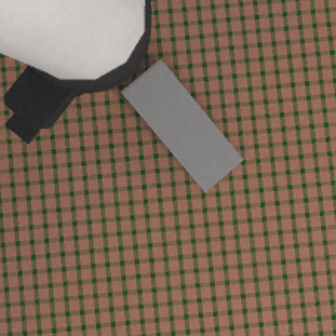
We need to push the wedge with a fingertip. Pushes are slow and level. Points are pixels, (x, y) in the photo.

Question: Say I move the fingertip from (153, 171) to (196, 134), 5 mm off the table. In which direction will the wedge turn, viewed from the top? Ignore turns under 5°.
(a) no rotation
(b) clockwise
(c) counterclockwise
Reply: c
